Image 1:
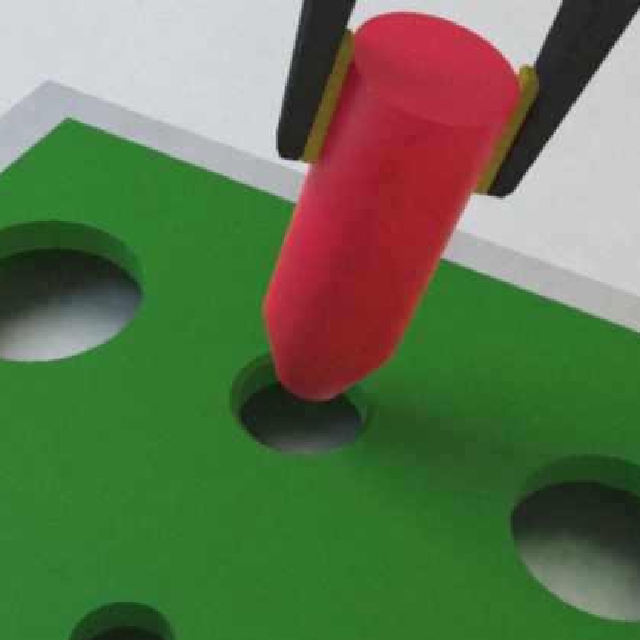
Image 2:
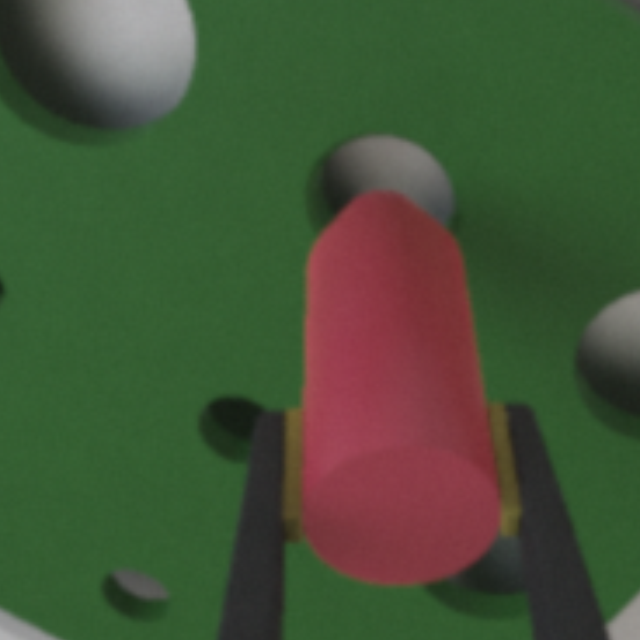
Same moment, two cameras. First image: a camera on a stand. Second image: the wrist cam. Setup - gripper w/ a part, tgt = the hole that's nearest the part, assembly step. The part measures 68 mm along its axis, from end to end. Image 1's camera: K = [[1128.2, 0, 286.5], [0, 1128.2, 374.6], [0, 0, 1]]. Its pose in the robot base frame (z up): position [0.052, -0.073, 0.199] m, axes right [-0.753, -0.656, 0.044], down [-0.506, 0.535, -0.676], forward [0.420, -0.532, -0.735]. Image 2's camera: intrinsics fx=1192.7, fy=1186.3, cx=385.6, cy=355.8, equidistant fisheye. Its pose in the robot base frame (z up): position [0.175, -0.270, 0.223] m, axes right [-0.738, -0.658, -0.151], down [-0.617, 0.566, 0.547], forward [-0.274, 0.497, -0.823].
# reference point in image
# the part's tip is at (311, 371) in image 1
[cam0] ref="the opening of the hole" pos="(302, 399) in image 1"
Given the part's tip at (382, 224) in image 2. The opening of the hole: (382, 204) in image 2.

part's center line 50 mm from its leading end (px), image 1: (395, 165)
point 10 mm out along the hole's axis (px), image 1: (305, 362)
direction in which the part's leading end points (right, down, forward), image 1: [-0.23, 0.60, 0.76]
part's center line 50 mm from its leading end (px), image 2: (395, 422)
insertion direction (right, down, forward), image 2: [0.15, -0.55, 0.82]
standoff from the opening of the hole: 7.7 mm
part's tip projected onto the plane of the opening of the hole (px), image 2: (389, 204)
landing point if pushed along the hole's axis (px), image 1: (308, 399)
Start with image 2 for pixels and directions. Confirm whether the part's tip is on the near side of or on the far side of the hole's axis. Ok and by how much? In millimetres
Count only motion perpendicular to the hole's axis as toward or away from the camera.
near side, 0.5 mm
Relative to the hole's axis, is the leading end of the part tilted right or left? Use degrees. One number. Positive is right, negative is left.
-12
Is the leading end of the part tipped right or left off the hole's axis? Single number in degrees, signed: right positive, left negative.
-12
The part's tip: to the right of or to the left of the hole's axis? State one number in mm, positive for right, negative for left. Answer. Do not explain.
1.1
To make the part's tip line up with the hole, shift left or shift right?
left
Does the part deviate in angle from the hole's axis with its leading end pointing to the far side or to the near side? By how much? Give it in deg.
near side, 1 deg
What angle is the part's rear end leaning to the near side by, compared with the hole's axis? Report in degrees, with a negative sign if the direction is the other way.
-1
